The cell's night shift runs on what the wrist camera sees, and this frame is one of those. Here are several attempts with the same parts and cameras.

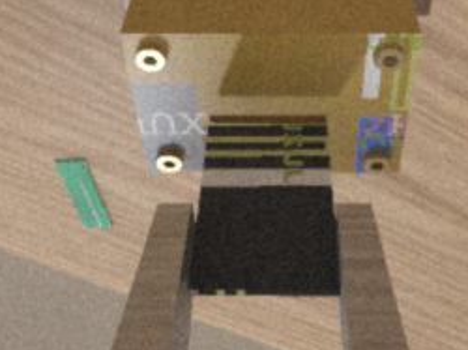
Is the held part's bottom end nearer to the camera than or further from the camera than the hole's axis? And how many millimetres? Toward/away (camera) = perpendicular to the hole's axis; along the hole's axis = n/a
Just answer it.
Nearer, 2.7 mm
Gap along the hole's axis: 4.1 mm

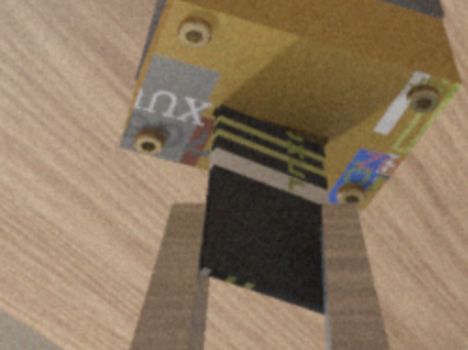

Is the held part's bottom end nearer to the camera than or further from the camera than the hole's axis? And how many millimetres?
0.0 mm
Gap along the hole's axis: 0.2 mm
